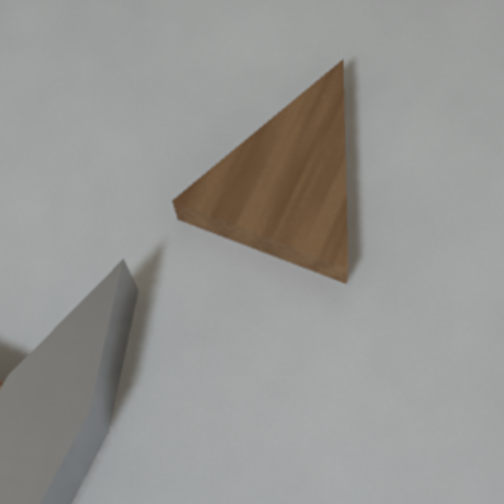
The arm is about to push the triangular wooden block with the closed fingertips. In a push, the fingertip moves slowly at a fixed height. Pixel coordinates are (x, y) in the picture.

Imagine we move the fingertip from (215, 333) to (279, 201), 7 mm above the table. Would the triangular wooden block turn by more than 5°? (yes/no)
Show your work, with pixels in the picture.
In the picture, it goes mostly up.
The center of mass is at (289, 181).
The push's line passes through the center of mass.
Pushing up, through the center of mass, slides it with almost no turn.
Answer: no
